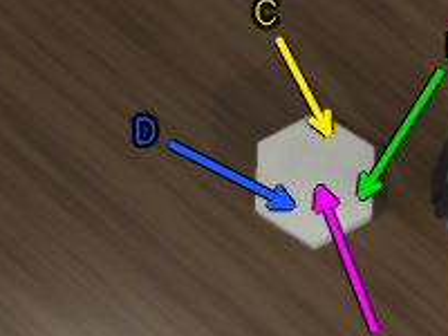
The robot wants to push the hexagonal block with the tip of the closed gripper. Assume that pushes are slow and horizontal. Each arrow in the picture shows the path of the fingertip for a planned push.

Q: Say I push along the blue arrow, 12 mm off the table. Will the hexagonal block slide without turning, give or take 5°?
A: No
